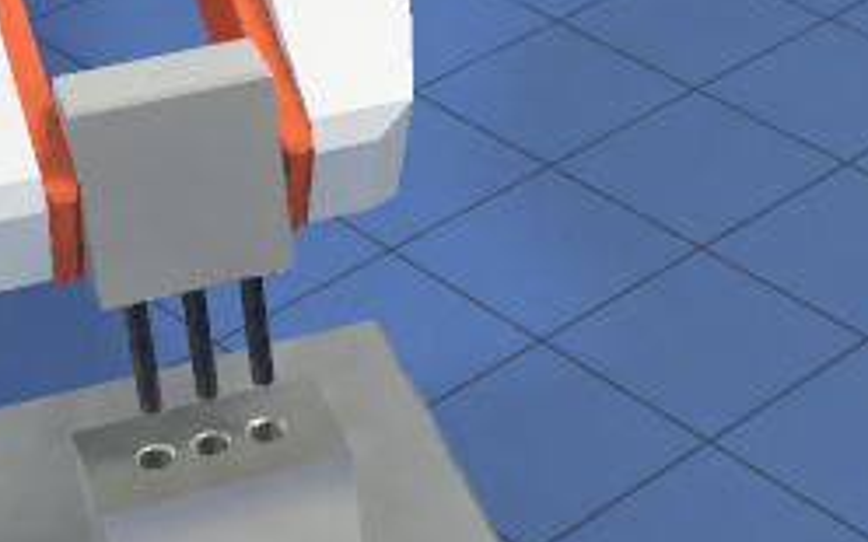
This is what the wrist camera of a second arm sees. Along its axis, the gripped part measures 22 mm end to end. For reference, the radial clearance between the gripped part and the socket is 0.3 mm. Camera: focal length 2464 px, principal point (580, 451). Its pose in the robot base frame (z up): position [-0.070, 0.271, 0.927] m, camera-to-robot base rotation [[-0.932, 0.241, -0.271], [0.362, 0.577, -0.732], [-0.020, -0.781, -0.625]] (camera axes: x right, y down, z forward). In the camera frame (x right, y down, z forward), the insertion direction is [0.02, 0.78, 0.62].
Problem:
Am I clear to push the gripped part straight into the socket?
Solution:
Yes. It's lined up and straight, so guide it straight in.
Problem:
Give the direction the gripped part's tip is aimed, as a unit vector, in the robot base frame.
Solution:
[0.00, 0.00, -1.00]
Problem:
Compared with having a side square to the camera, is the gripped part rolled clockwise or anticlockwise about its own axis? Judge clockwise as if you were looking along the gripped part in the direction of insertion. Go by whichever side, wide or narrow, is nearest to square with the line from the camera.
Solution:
anticlockwise
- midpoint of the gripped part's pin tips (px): (207, 393)
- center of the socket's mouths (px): (211, 442)
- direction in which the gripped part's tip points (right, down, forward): [0.02, 0.78, 0.62]
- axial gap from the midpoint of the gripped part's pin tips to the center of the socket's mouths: 4 mm
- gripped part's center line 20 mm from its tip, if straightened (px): (166, 108)
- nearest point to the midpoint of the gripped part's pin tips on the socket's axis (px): (203, 393)
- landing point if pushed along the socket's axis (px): (214, 442)
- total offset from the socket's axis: 0 mm
